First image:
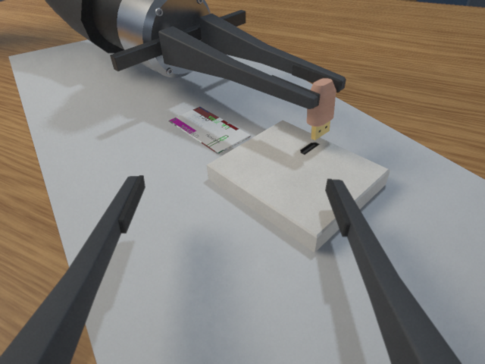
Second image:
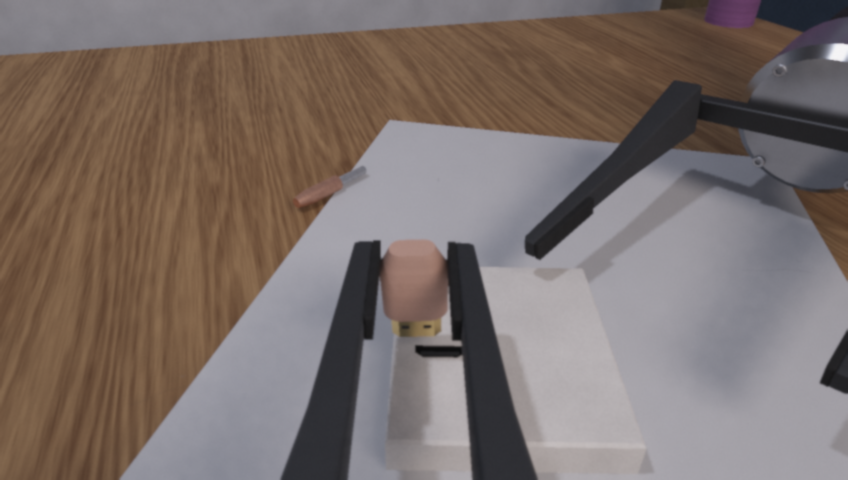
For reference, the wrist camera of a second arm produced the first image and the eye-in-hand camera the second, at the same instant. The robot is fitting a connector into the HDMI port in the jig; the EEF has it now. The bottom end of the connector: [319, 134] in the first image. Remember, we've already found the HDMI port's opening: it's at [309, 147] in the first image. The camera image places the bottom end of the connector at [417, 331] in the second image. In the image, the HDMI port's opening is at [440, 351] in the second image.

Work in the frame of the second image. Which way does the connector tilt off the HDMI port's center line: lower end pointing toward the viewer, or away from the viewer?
away
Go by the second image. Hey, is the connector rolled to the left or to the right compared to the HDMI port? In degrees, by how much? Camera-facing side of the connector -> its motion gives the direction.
right, 1°
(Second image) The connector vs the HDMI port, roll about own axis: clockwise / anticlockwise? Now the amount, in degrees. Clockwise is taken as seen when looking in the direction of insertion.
anticlockwise, 1°
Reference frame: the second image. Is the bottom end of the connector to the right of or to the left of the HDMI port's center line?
left
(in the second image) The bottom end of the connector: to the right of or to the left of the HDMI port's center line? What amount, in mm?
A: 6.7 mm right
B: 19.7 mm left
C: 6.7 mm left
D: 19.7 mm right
C
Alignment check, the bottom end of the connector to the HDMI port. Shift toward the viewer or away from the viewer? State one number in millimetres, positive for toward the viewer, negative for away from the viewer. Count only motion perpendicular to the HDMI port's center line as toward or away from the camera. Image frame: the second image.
1.3
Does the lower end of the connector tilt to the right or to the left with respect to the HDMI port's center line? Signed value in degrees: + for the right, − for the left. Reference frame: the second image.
2
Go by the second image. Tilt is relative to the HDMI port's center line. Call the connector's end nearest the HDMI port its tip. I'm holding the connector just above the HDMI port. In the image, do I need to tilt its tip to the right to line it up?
No
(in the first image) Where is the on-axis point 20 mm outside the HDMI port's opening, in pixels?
[312, 117]
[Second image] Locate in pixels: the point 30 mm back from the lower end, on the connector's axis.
[412, 250]
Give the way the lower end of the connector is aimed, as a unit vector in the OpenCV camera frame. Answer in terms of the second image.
[0.03, 0.77, 0.63]
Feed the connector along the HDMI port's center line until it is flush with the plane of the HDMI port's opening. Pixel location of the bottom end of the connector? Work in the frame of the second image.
[417, 347]
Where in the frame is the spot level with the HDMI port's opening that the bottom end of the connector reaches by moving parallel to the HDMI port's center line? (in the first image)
[317, 143]
